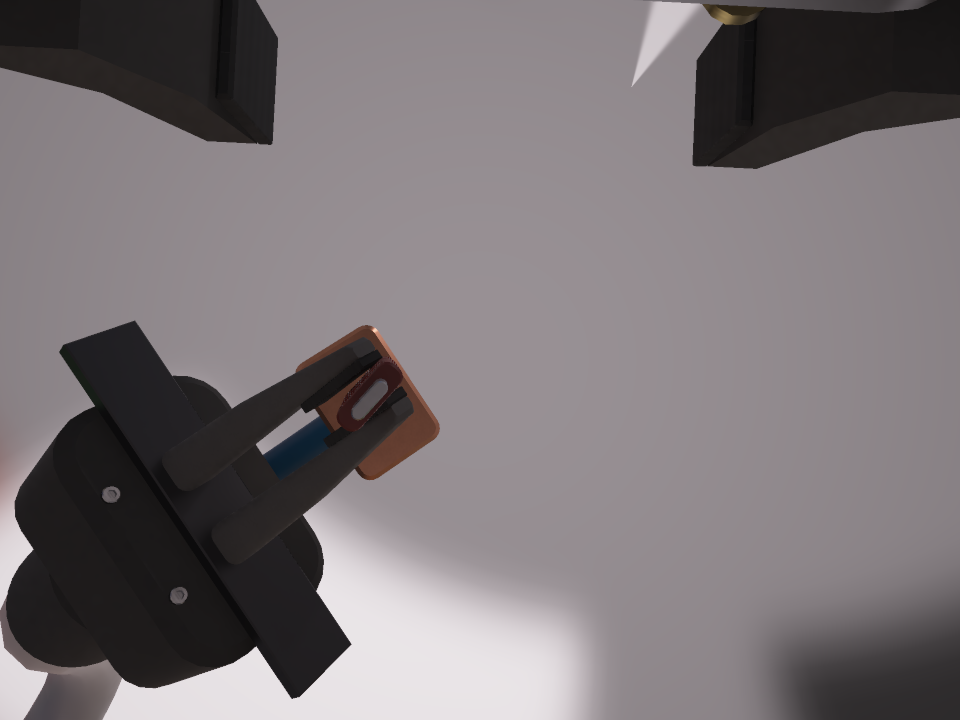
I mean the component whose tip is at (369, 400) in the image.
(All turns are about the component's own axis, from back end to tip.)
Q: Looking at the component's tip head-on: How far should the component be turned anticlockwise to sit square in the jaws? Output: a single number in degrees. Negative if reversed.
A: -14.7
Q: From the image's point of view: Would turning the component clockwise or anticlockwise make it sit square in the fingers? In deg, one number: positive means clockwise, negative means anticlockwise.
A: 14.7
